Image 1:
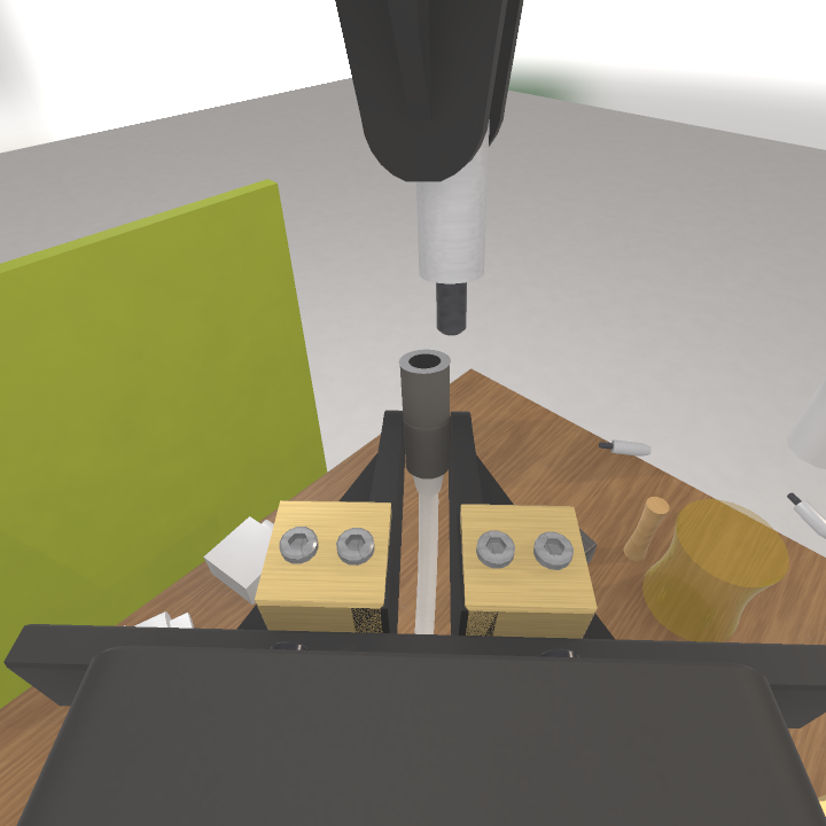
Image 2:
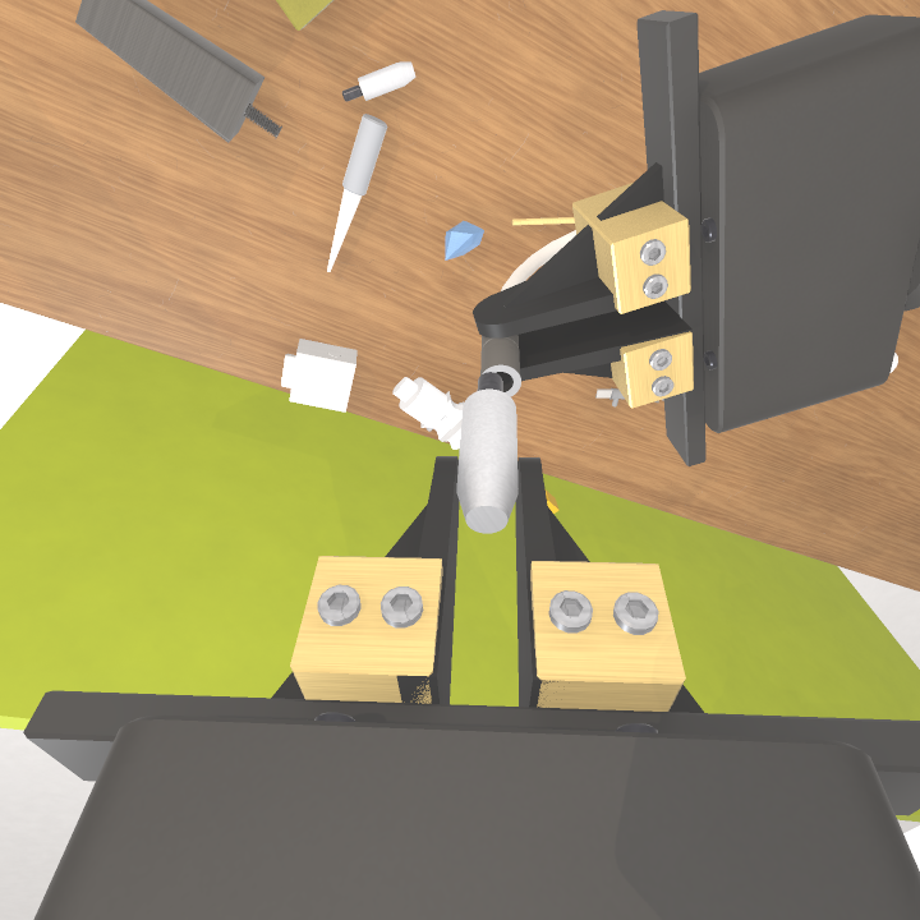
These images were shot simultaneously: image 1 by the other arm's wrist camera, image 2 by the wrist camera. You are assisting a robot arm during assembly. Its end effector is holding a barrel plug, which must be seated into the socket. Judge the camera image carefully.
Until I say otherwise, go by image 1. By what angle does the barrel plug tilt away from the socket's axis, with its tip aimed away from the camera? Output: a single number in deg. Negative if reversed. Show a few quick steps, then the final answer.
If it were straight, the barrel plug would be seen about 66° from end-on
It's seen about 66° from end-on
Its rear end leans 66 - 66 = 0°
=> 0
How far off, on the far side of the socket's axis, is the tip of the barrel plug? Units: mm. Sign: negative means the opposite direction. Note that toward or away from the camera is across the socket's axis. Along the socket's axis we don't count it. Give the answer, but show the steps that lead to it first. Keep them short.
Image 1: tip at x=451, y=331, socket at x=424, y=361
Image 2: tip at x=490, y=380, socket at x=500, y=382
Let g be the gap along the axis, d the offset away from image 1's camera, and s the offset to the right in image 1
s ≈ 5.1 mm
In image 1 it looks 5.4 mm out along the axis: 0.89 g + 0.46 d - 0.01 s = 5.4
In image 2 it looks -2.3 mm across the axis (right is positive): -0.98 d - 0.22 s = -2.3
Solving: g = 5.5 mm, d = 1.2 mm
=> 1.2
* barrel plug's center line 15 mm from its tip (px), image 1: x=451, y=249
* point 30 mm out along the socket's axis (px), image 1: x=419, y=193
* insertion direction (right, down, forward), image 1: [0.04, 0.84, 0.54]
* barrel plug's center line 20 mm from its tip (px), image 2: x=488, y=439
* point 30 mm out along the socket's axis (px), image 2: x=501, y=471
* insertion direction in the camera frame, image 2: [0.04, -0.69, 0.72]
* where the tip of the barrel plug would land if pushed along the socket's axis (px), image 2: x=490, y=365
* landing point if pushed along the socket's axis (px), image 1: x=451, y=357
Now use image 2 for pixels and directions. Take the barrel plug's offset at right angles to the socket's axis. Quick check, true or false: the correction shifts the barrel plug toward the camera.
False
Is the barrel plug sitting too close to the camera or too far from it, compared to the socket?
Too close
